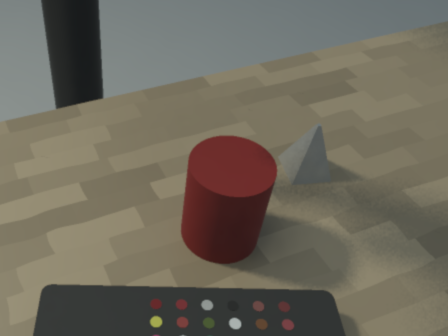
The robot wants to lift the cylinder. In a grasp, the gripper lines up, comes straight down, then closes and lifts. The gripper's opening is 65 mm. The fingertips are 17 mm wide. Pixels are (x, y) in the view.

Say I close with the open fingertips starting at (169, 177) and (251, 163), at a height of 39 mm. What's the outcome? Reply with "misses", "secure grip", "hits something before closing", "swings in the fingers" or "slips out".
slips out
